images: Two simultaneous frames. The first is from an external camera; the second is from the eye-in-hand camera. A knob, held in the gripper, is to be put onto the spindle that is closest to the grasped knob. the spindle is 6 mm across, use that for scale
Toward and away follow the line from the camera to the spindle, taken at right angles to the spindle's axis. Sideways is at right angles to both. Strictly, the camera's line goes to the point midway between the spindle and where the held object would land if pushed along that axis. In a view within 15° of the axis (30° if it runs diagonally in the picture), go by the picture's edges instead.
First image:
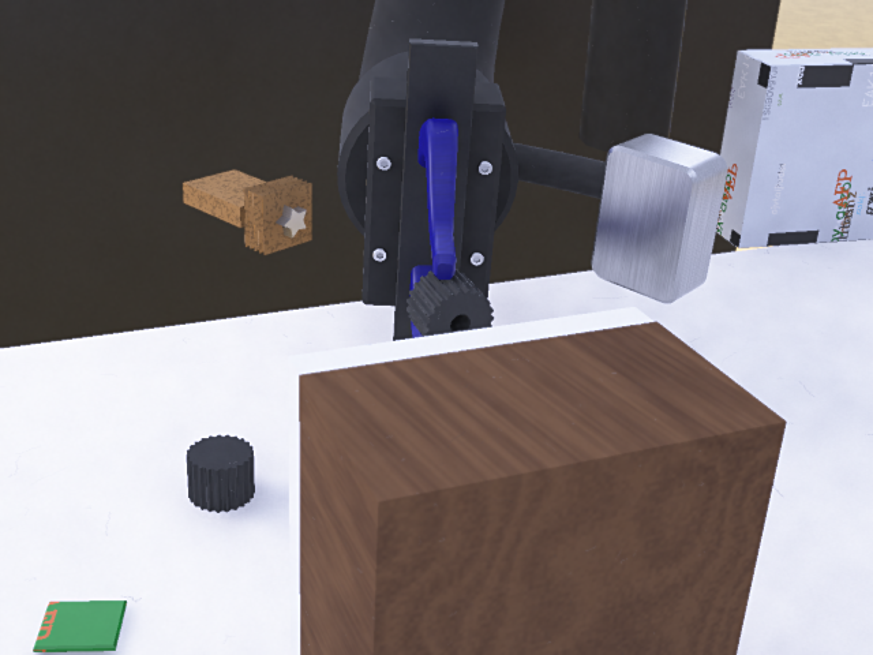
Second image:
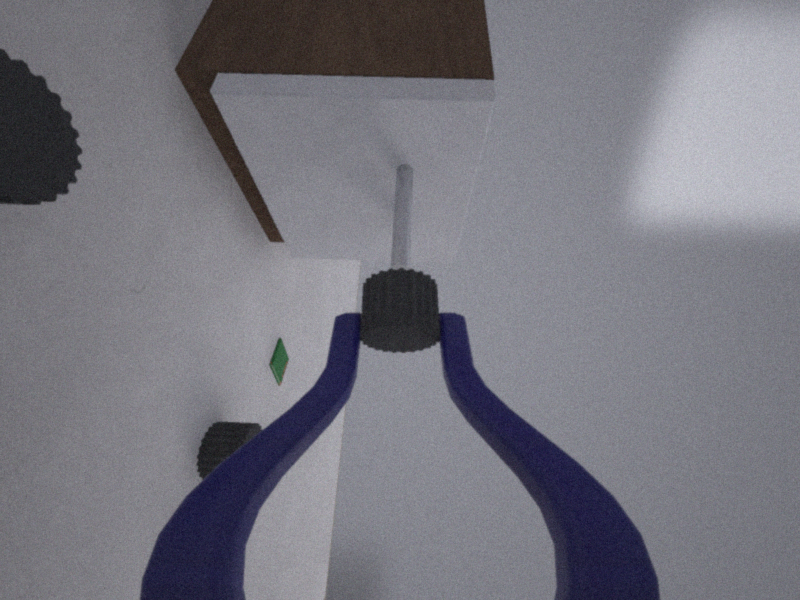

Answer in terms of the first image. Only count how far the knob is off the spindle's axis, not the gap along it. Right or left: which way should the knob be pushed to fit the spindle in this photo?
It should be pushed to the left.

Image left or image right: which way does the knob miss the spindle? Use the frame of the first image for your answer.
Image right

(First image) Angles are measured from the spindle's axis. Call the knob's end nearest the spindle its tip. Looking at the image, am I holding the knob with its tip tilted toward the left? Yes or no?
Yes
